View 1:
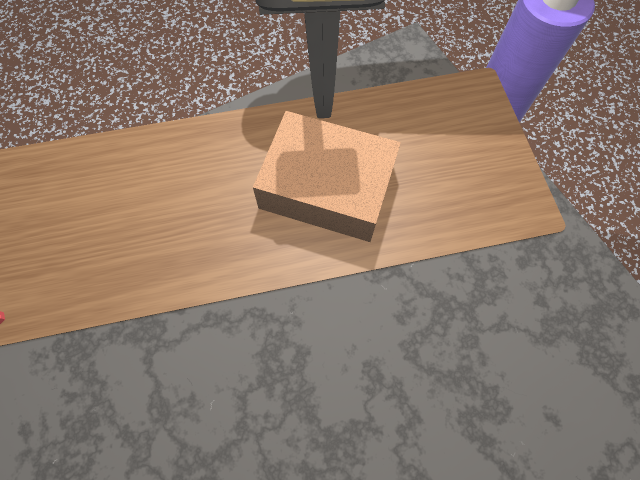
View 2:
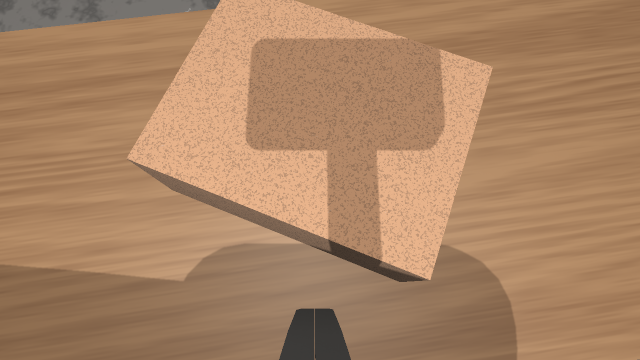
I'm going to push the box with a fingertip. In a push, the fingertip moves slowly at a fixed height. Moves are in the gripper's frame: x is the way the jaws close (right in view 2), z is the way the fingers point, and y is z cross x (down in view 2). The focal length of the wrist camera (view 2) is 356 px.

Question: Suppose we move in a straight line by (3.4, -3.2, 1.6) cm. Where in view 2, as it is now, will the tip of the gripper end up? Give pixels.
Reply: (389, 227)

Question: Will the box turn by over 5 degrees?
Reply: Yes.
